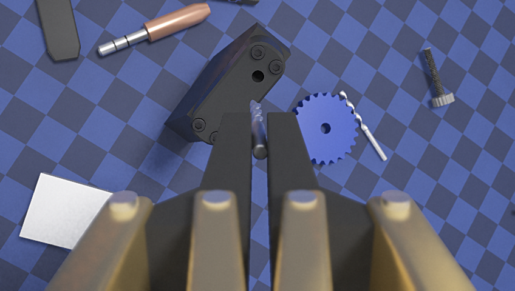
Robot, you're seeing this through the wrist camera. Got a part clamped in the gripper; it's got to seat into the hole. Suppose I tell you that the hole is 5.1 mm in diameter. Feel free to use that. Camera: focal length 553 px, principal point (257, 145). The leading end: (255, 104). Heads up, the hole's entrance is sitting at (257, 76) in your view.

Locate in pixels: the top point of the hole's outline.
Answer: (257, 70)
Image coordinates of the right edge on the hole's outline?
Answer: (264, 76)
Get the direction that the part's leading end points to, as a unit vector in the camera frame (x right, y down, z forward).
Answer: [-0.03, -0.27, 0.96]
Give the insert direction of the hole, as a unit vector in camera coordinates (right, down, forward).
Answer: [-0.01, -0.35, 0.94]
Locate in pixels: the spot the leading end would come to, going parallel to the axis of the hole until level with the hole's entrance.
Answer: (254, 69)
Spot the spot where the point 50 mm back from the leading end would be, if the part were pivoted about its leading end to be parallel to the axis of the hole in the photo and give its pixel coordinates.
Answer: (255, 163)
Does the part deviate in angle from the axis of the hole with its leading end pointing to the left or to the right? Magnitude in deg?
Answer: left, 1 degree
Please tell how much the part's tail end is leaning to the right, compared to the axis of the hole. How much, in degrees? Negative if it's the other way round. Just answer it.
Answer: +1
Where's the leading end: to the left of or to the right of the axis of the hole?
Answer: left
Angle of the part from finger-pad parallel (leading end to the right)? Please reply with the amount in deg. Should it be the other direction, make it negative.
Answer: -2
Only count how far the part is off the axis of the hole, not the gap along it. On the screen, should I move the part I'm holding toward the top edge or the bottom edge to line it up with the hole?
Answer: bottom
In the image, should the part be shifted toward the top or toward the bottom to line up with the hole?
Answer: Toward the bottom
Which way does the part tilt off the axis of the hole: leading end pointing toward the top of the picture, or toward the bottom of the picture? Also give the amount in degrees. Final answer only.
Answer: down, 5 degrees
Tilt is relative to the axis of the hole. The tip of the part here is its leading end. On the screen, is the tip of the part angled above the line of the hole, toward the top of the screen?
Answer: No
